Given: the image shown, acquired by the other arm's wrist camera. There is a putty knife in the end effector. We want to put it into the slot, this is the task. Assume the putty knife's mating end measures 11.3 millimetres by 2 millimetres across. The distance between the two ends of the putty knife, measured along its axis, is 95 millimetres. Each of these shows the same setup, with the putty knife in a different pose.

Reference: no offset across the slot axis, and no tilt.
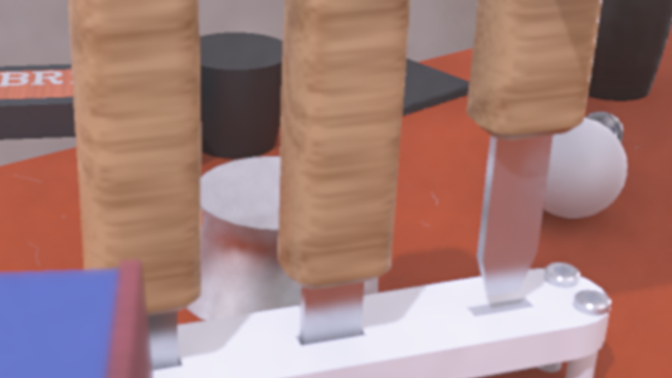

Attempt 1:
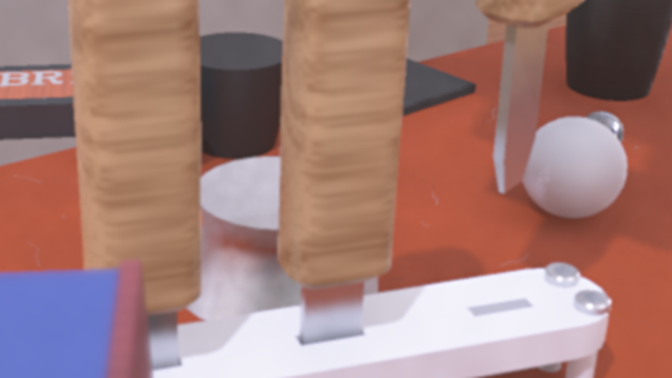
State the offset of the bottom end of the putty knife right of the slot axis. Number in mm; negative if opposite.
-0.9
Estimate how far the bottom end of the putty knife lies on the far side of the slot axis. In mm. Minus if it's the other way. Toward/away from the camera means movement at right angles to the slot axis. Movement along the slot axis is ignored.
+5.6
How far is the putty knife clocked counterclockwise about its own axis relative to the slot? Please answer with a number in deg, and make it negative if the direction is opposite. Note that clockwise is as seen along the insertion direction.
+31
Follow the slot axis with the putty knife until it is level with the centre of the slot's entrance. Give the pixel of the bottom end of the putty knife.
(497, 291)

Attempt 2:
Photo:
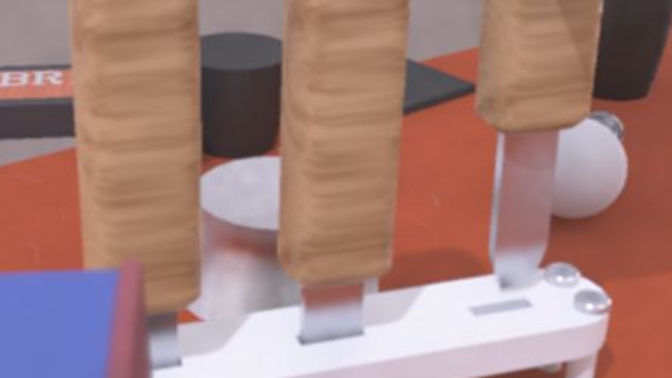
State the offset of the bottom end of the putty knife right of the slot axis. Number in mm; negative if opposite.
+2.0
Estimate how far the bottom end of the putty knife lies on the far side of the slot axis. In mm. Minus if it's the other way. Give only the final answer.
+6.2
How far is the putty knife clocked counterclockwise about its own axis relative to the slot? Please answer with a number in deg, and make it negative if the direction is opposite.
0
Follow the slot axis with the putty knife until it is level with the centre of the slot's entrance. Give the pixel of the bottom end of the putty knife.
(513, 292)
